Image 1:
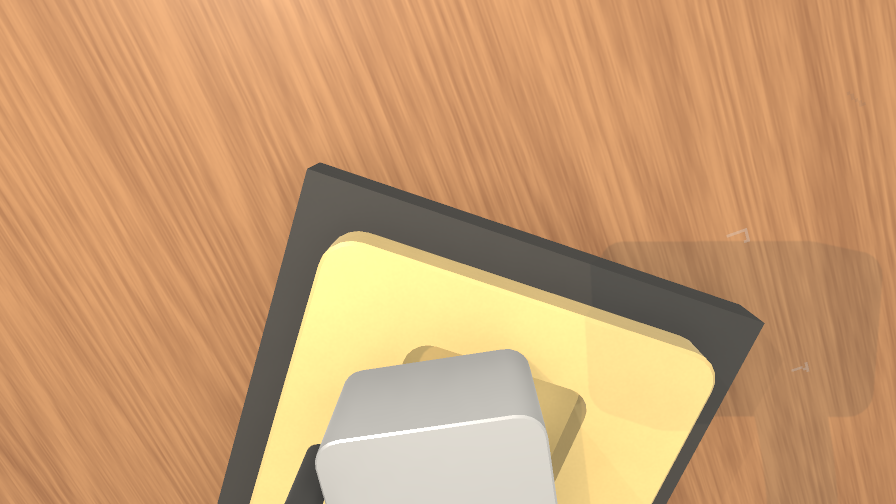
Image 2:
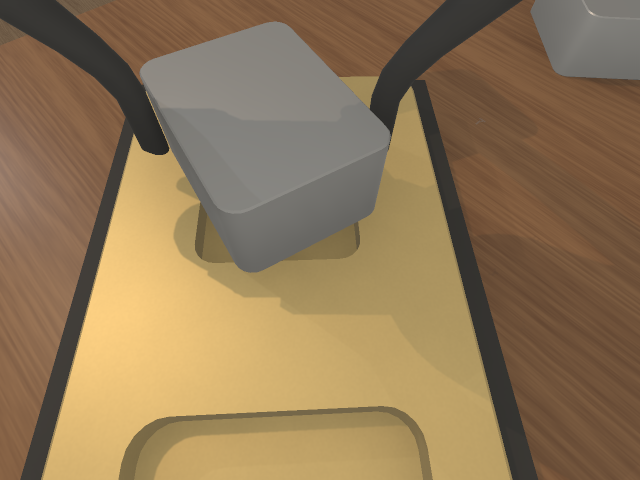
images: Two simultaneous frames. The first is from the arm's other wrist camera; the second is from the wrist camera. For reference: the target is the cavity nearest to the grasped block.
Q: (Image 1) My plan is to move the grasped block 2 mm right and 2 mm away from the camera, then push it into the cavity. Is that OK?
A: No. Turn the grasped block 29 degrees clockwise, as seen from its rear end. Then make that move, and push it straight in.

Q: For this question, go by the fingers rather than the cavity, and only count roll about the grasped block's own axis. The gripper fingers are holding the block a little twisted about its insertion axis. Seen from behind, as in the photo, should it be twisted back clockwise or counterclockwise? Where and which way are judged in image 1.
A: Clockwise
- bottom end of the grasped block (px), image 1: (452,463)
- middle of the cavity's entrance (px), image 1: (462,469)
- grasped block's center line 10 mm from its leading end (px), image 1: (452,492)
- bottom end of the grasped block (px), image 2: (268,173)
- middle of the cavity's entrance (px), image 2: (278,176)
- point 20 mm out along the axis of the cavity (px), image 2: (272,123)
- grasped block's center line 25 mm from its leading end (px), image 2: (259,105)
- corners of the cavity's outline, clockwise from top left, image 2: (212,111), (344,108), (362,258), (192,263)
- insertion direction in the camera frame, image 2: [-0.02, 0.52, 0.86]
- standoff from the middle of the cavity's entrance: 0 mm
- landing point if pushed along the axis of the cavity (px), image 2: (268,174)
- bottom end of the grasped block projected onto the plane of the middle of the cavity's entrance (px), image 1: (452,463)

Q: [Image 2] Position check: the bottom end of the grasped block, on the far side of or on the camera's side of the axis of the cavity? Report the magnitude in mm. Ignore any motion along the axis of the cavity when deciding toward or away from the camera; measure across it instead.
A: far side, 1 mm

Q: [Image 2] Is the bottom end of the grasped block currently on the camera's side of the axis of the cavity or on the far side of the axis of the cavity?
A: far side
